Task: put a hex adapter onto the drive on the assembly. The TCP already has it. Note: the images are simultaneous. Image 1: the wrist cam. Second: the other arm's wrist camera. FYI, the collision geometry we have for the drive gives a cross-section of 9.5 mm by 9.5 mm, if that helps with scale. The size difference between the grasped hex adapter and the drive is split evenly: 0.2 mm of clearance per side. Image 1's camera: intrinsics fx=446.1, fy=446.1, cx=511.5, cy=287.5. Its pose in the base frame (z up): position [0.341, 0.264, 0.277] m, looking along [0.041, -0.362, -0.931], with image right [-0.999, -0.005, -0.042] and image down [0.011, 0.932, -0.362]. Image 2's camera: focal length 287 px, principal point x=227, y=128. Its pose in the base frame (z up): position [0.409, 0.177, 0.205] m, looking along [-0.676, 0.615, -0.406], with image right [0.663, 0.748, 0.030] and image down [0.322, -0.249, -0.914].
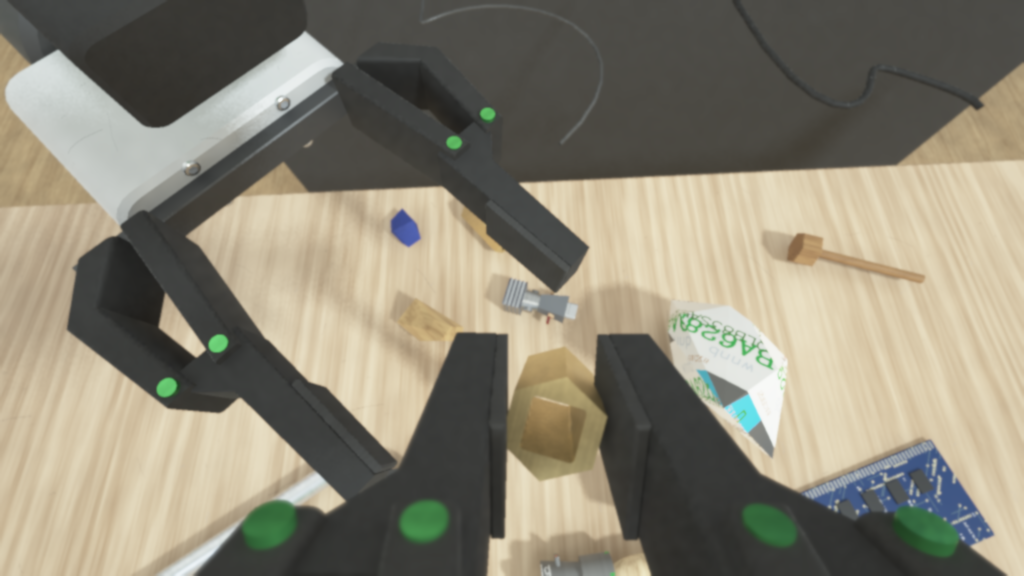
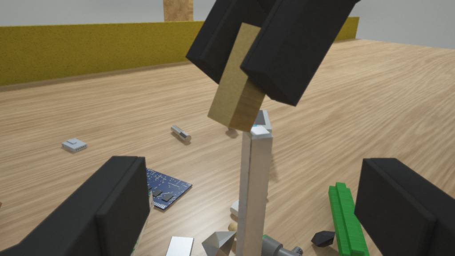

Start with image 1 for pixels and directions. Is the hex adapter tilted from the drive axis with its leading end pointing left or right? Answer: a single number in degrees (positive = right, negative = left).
4

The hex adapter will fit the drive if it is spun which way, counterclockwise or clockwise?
clockwise

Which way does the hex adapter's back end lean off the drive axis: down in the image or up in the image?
down

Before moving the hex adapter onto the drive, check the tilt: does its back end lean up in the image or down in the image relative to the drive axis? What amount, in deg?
23° down

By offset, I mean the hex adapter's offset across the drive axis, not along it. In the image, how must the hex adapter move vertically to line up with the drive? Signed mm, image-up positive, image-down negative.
-10 mm

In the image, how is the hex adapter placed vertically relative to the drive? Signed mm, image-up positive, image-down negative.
+10 mm
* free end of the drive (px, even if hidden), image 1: x=532, y=426
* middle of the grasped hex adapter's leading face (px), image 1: x=555, y=382
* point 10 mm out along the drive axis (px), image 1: x=532, y=422
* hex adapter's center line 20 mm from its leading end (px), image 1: x=554, y=405
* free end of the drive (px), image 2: x=257, y=130
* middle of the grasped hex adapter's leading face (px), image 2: x=228, y=122
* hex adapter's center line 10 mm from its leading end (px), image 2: x=238, y=98
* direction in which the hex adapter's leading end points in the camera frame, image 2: [-0.36, 0.91, 0.18]
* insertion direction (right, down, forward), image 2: [-0.03, 0.91, 0.41]
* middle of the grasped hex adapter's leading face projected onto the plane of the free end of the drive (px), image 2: x=228, y=131
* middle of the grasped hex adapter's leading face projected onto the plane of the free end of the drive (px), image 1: x=554, y=385

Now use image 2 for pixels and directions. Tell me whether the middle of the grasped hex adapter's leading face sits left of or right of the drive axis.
left

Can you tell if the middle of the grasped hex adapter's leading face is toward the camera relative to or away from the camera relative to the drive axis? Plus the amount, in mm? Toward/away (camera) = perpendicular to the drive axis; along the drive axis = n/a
3 mm toward

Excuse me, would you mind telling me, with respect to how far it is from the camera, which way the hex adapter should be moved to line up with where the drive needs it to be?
Farther from the camera
